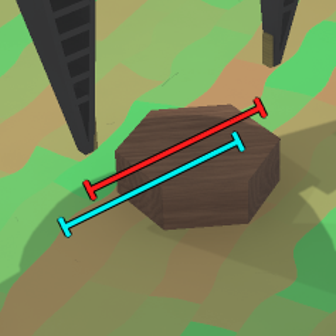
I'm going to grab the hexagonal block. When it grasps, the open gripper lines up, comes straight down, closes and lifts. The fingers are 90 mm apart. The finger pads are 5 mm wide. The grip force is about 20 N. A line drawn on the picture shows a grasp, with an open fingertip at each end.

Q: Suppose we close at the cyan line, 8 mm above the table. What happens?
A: A finger hits the hexagonal block on the way in.
